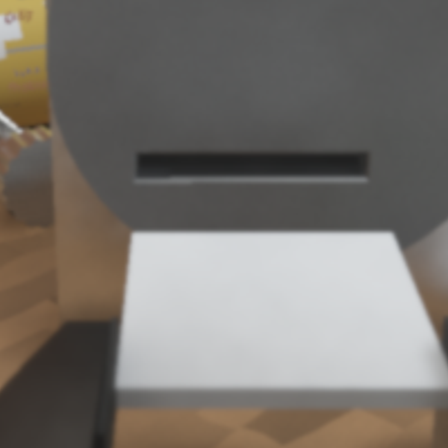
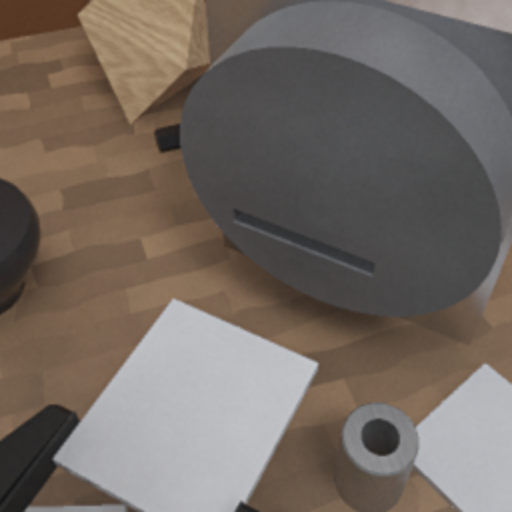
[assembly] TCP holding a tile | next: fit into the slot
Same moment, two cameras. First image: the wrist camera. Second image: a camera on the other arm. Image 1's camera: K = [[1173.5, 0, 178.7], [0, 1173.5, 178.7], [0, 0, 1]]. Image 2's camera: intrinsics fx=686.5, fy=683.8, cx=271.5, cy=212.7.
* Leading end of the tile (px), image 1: (261, 241)
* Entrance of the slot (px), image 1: (251, 166)
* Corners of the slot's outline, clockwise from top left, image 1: (135, 154), (367, 153), (366, 179), (135, 179)
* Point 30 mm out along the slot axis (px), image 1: (259, 221)
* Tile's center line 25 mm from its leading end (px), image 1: (271, 302)
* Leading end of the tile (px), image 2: (243, 332)
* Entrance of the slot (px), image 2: (300, 241)
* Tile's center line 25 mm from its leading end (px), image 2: (197, 404)
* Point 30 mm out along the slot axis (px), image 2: (256, 311)
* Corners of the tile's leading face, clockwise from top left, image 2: (173, 298), (318, 362), (317, 369), (174, 305)
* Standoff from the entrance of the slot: 37.7 mm
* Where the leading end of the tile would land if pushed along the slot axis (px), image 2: (300, 243)
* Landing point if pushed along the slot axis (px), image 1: (251, 170)
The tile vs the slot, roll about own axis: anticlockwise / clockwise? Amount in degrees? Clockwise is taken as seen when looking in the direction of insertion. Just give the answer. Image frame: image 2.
0°
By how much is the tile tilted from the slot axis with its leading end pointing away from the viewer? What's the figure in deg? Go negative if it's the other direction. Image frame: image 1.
0
